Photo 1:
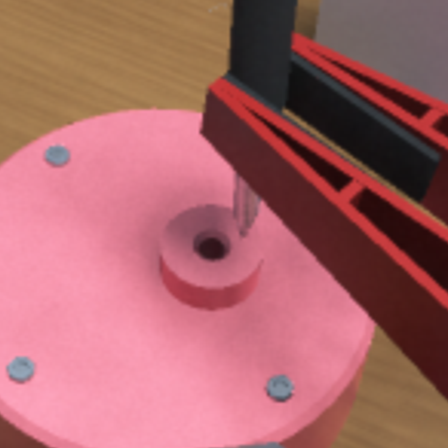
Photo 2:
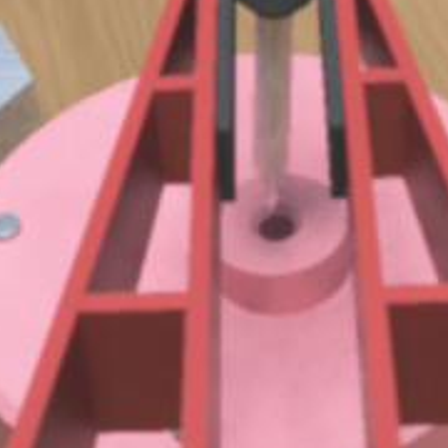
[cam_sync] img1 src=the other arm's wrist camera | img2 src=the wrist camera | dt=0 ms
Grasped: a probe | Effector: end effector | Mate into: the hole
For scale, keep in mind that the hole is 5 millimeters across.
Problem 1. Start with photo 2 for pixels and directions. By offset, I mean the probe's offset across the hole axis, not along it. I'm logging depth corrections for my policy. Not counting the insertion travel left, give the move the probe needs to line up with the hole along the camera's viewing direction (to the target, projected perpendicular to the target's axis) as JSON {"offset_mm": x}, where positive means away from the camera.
{"offset_mm": 6.7}

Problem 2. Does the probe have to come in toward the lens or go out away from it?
out

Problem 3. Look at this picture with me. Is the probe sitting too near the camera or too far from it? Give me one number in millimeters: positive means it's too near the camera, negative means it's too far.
+6.7 mm

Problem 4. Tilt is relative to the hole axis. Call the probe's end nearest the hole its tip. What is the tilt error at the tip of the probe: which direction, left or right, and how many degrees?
Left, 7°

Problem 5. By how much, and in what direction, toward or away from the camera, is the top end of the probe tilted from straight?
5° away from the camera

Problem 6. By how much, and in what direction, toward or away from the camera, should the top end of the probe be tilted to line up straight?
5° toward the camera
